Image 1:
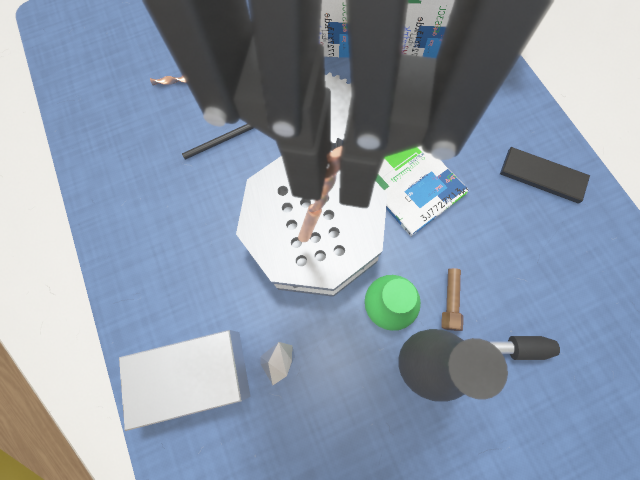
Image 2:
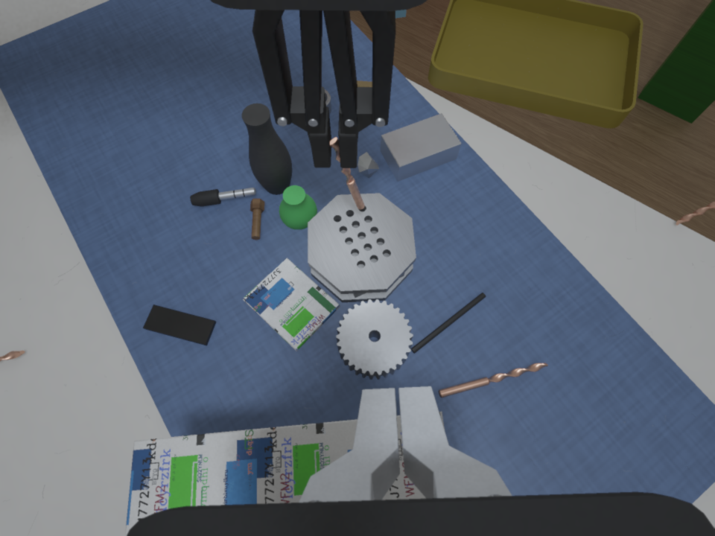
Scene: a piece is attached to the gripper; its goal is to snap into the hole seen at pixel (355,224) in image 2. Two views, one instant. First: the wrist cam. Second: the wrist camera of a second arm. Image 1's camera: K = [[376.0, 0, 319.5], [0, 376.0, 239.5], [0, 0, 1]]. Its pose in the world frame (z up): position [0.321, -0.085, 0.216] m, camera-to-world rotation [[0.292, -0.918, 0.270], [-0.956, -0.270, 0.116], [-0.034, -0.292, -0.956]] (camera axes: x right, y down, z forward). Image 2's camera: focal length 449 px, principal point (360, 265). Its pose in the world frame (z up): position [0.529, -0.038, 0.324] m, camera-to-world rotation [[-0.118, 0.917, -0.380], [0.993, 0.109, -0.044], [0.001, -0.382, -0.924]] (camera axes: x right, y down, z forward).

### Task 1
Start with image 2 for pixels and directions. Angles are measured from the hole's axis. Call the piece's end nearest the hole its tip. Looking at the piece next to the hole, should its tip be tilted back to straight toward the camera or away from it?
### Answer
Its tip should be tilted back toward the camera.
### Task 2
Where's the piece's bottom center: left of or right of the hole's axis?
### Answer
right
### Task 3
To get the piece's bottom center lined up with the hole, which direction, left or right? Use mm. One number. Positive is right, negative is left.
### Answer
-4
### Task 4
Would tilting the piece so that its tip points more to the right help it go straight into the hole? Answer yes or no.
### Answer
no
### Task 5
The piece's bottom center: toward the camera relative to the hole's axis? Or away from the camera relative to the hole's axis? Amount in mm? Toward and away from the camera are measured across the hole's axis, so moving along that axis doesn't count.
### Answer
away, 6 mm
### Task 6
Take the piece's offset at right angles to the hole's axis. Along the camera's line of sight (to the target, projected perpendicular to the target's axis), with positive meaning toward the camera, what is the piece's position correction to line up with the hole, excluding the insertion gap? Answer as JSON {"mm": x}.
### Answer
{"mm": 6}
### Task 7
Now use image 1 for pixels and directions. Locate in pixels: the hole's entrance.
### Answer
(315, 237)
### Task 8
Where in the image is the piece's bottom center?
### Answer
(303, 237)
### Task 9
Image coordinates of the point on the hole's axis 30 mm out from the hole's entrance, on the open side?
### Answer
(312, 217)
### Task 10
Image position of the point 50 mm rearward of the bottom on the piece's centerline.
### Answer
(321, 194)
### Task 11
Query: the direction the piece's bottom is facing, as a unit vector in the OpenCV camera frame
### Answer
[-0.17, 0.30, 0.94]
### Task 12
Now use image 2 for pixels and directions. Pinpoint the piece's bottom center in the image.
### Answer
(360, 206)
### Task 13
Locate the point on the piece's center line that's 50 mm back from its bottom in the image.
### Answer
(345, 169)
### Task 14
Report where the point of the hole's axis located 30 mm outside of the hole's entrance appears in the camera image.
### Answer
(355, 203)
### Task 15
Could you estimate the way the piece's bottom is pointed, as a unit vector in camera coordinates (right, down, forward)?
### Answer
[0.19, 0.33, 0.92]
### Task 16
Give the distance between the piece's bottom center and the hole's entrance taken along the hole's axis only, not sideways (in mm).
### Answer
17 mm
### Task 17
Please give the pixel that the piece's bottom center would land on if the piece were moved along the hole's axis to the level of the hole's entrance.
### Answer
(360, 217)
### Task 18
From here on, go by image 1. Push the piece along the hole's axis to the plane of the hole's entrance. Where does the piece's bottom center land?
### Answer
(306, 246)
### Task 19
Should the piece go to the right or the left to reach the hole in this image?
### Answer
The right
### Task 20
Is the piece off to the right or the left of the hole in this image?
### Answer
The left
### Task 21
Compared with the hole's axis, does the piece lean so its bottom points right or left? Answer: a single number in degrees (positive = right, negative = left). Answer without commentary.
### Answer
-11
